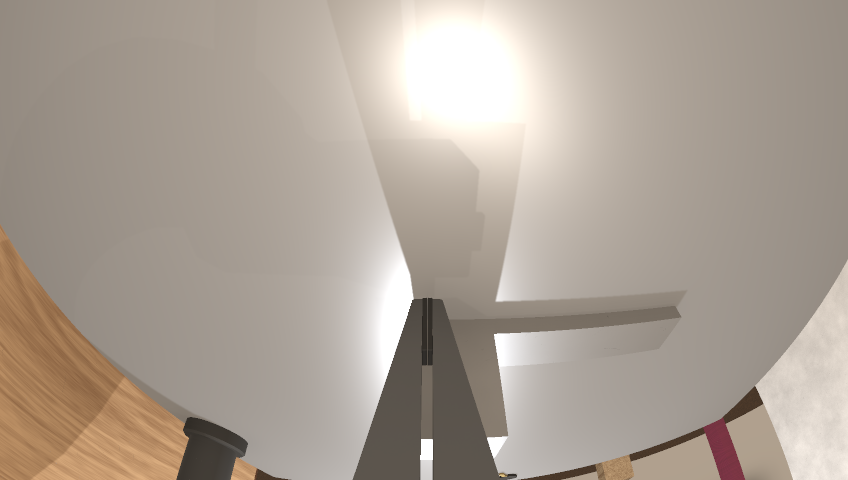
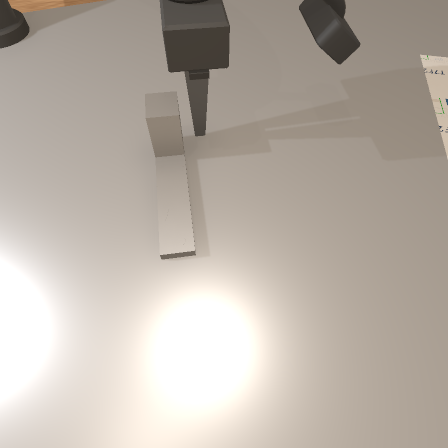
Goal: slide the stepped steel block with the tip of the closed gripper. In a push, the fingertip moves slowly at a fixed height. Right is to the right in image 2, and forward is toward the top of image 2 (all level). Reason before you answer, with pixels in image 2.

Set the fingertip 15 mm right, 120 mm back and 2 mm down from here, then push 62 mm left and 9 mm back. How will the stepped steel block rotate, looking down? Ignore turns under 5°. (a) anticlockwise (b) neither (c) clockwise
Center of mass: (168, 152)
Path: (210, 217) to (148, 224)
Looking along the push, its line passes 79 mm left of the center of mass.
Pushing on the left turns it clockwise.
Answer: c
